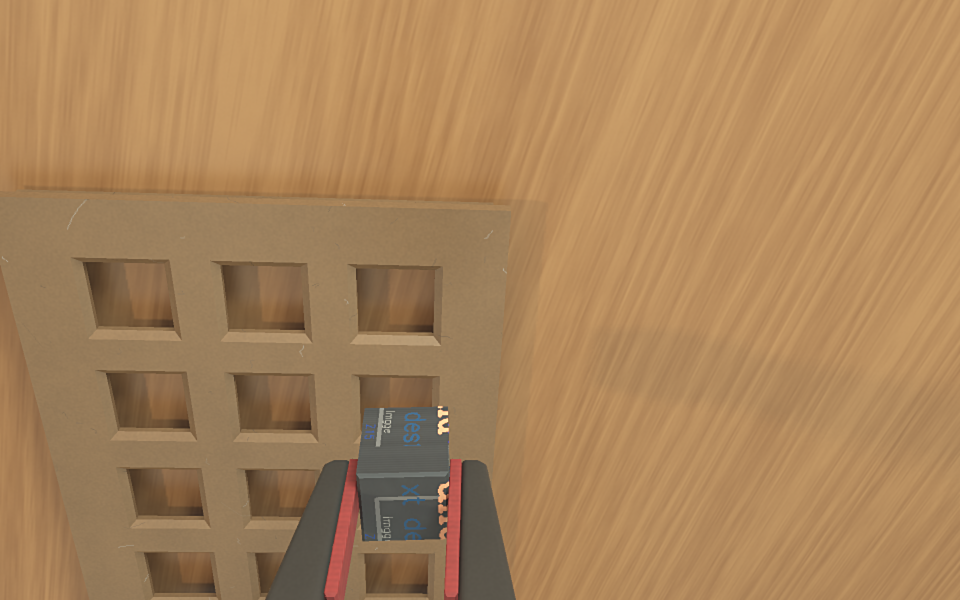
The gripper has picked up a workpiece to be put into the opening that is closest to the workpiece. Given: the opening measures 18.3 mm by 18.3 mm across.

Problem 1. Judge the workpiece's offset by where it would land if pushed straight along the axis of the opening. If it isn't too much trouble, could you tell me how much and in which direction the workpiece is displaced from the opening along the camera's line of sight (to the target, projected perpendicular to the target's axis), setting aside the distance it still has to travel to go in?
6.0 mm away from the camera
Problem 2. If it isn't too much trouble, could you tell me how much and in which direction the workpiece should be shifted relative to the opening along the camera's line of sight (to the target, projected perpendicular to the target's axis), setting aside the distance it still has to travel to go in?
6.0 mm toward the camera
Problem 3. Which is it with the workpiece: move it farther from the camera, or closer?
Move it closer to the camera, 6.0 mm.
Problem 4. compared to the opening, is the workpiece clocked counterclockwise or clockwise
counterclockwise
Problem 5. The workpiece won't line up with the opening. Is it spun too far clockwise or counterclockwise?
It's spun 2.7° too far counterclockwise.
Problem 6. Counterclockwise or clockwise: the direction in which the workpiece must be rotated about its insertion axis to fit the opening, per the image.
clockwise
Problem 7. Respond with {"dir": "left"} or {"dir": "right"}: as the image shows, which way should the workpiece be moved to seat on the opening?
{"dir": "left"}
